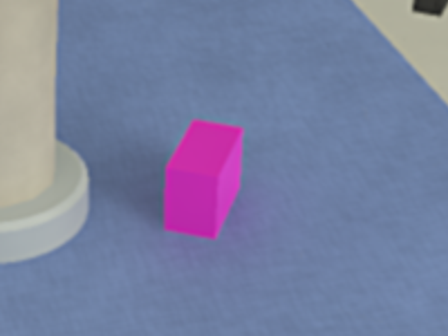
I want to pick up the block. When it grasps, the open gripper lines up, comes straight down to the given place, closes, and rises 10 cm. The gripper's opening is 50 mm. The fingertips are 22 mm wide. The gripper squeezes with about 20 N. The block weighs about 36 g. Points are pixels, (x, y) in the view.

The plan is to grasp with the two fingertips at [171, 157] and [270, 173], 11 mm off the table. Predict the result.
It's held firmly, and lifts cleanly.
